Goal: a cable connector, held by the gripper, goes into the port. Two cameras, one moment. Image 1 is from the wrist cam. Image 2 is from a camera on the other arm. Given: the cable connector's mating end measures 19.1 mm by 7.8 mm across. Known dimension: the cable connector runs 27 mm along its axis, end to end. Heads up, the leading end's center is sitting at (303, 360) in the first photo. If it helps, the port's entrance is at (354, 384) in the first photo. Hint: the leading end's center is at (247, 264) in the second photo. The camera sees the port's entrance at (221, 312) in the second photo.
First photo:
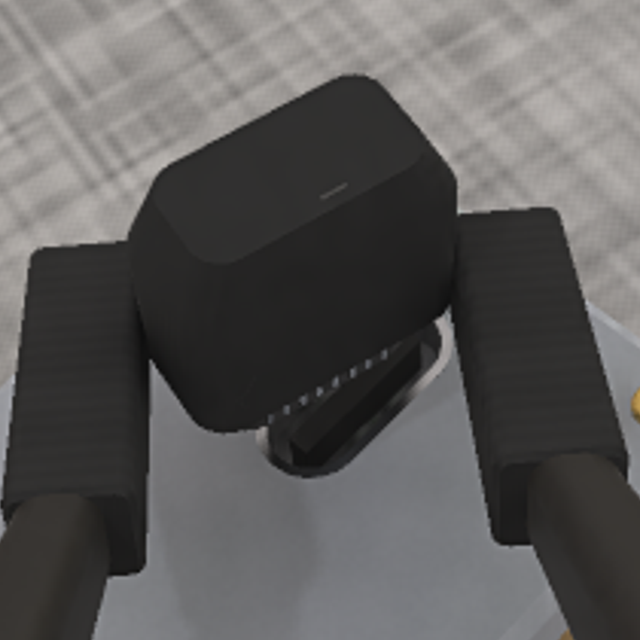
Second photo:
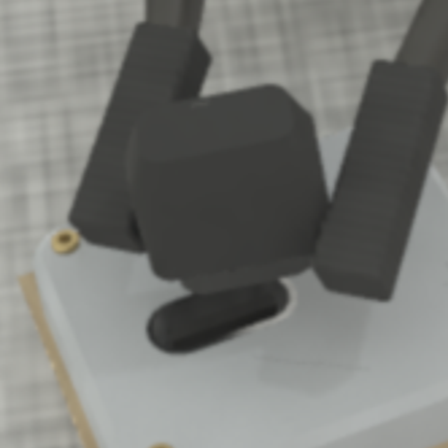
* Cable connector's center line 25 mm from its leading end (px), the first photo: (289, 186)
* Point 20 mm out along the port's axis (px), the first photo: (339, 271)
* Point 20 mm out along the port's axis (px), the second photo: (206, 212)
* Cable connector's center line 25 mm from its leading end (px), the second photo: (217, 136)
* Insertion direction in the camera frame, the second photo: [0.06, 0.74, 0.67]
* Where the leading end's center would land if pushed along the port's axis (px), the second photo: (254, 308)
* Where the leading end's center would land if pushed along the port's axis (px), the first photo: (312, 407)

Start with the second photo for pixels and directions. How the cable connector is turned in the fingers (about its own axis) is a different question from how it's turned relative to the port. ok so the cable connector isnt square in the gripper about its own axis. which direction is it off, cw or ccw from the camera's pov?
ccw

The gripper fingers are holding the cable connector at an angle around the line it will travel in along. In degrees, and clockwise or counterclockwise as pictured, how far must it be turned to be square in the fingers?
28 degrees, clockwise

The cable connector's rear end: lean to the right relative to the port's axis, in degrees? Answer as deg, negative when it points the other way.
-4

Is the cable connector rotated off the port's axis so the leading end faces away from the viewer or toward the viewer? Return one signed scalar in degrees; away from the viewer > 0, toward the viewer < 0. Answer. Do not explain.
1

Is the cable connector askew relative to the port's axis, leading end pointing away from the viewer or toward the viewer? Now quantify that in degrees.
Away, 1°

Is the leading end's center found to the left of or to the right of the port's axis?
Right

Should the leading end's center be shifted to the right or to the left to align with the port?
Left

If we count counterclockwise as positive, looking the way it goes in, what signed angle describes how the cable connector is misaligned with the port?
-14°

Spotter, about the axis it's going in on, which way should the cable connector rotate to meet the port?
Counterclockwise

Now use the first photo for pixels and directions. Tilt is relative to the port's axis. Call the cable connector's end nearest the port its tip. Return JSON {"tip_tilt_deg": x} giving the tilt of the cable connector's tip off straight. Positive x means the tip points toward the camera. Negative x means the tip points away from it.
{"tip_tilt_deg": 2}

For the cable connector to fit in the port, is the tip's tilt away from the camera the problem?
No

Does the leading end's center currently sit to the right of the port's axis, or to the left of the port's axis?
Left

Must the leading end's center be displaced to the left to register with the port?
No
